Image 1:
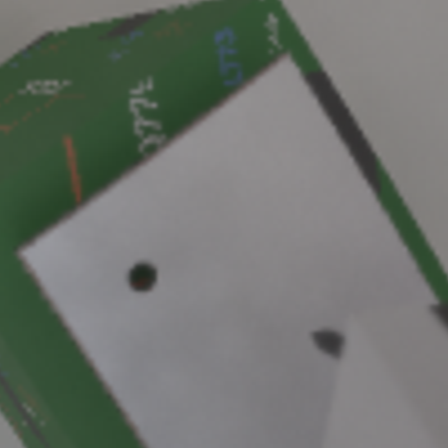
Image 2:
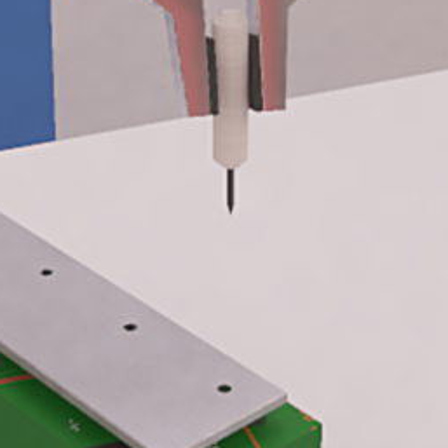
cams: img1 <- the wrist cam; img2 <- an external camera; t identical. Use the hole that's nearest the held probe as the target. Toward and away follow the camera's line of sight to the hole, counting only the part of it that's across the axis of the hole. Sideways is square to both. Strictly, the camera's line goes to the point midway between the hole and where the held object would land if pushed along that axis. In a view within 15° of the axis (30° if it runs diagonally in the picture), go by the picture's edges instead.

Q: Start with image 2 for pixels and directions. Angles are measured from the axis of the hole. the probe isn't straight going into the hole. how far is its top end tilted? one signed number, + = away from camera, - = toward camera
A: +2°

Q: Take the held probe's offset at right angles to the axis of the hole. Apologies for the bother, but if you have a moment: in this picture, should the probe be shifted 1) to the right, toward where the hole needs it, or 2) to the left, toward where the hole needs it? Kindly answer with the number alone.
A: 2

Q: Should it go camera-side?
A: No.

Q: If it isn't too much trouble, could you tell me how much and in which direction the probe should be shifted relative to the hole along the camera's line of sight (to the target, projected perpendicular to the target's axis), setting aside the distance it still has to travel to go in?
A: 1.1 mm away from the camera

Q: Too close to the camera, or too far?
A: Too close.
